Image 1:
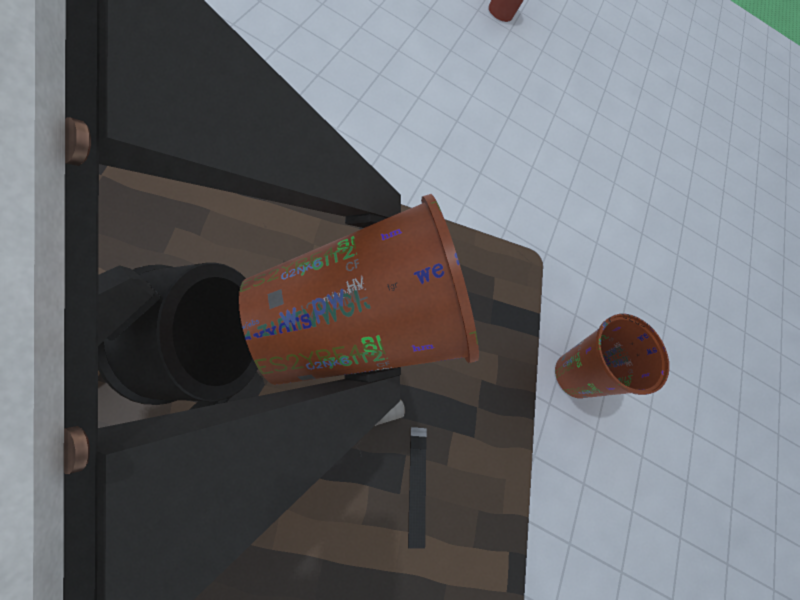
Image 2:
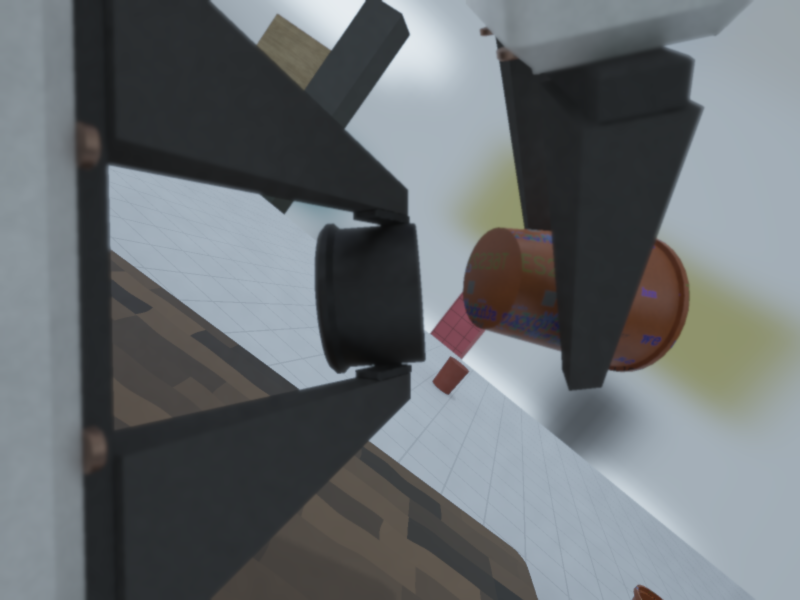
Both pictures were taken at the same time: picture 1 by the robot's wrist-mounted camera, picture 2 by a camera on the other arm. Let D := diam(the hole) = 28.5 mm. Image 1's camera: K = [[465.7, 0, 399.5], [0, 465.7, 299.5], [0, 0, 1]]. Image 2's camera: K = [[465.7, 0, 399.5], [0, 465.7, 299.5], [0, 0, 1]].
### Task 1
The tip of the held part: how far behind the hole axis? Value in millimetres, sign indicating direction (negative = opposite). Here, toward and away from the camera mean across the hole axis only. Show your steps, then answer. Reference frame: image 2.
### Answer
Image 2: tip at (489, 278), hole at (420, 292)
Image 1: tip at (264, 331), hole at (219, 331)
Let g be the gap along the axis, d the offset away from image 2's camera, and s the offset downward in image 2
s ≈ -2.4 mm
In image 2 it looks 17.9 mm out along the axis: 1.0 g - 0.02 d = 17.9
In image 1 it looks 0.5 mm across the axis (down is positive): -0.84 d + 0.54 s = 0.5
Solving: g = 17.9 mm, d = -2.1 mm
Answer: -2.1
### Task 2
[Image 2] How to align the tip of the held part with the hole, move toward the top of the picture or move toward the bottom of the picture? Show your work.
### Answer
Tip at (489, 278), hole at (420, 292)
Gap along the axis ≈ 17.8 mm
Pushed straight in, it lands at (420, 283)
Its miss has a component of 9.2 px toward the top of the picture
Scale that way ≈ 3.85 px/mm
Offset = 9.2 / 3.85 = 2.4 mm
Answer: down
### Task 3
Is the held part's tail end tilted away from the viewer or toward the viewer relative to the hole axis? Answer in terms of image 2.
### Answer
away
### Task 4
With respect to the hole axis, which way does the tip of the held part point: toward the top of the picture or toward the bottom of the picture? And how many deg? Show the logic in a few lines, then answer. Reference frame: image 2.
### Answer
Tip at (489, 278)
20 mm back along its center line: (551, 289)
If it were straight, that would be at (568, 272)
The difference has a component of 16.0 px toward the bottom of the picture
At about 3.79 px/mm, that's 16.0 / 3.79 = 4.2 mm
Its tail end leans asin(4.2 / 20) = 12° that way, so its tip points toward the top of the picture
Answer: 12 degrees up
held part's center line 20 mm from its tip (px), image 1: (344, 308)
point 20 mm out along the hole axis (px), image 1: (279, 327)
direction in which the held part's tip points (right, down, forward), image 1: [-0.96, 0.27, 0.02]
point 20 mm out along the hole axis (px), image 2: (497, 286)
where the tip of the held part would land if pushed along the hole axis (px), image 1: (210, 333)
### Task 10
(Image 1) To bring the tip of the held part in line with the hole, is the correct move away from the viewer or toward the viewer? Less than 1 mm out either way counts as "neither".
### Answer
away
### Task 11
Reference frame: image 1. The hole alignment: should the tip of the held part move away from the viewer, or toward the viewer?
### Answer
away
